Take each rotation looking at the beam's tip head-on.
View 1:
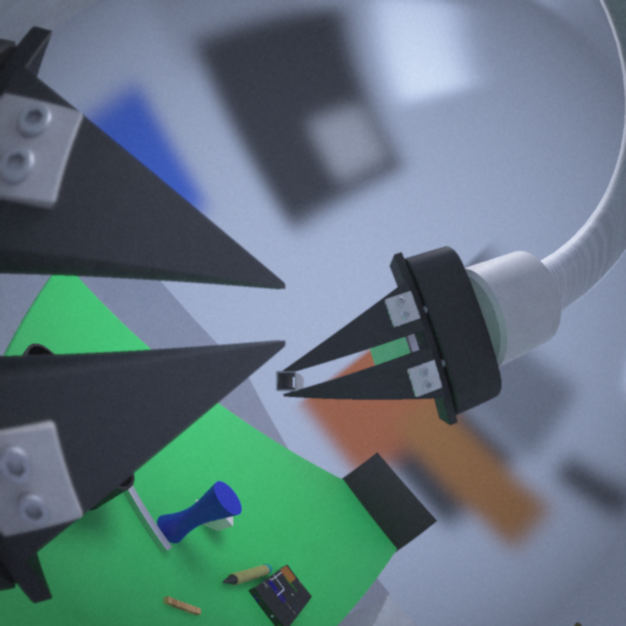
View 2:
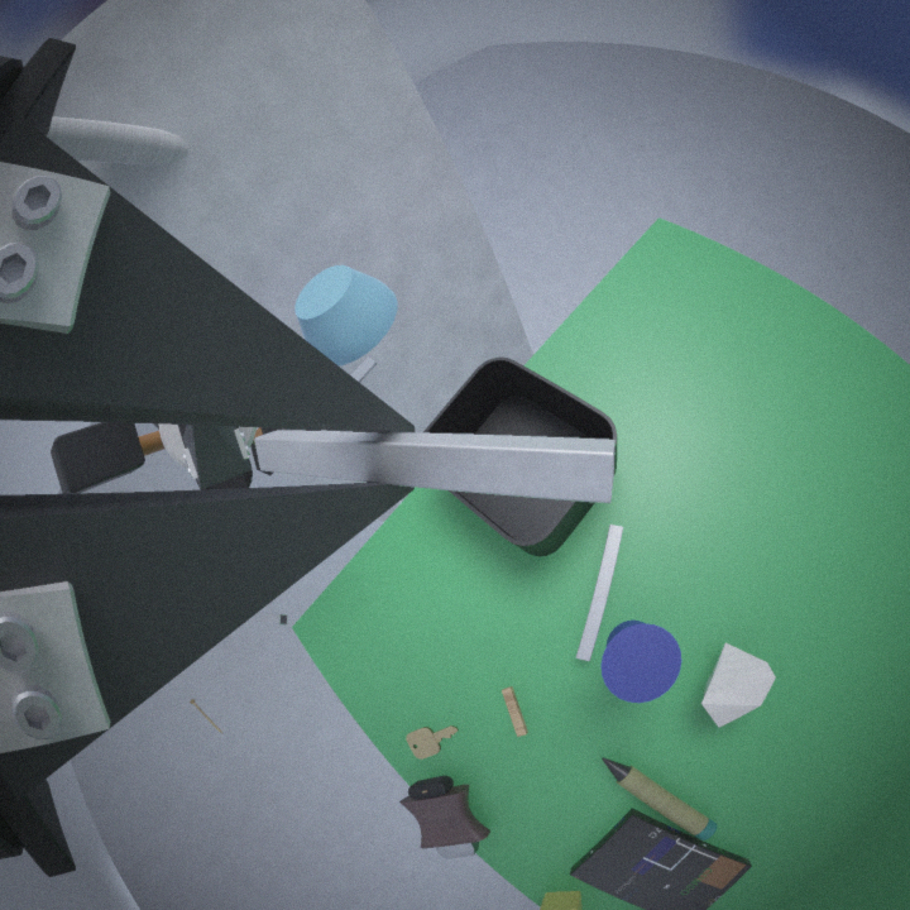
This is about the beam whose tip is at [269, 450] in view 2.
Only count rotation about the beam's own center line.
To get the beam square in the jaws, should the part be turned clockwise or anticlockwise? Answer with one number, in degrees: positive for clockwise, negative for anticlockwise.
-17
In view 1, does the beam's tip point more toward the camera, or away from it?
toward
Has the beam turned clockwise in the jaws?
yes
